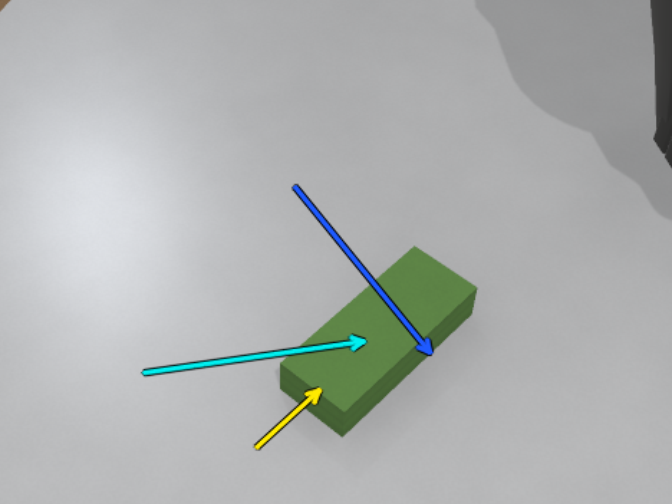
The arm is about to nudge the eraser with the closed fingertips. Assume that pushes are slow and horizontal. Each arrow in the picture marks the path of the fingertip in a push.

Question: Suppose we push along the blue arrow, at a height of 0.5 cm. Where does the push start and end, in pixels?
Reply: From (295, 187) to (430, 352)

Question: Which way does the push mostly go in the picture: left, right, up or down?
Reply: down

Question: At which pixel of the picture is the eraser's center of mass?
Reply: (379, 337)

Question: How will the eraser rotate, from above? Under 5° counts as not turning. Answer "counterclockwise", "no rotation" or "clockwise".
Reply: clockwise
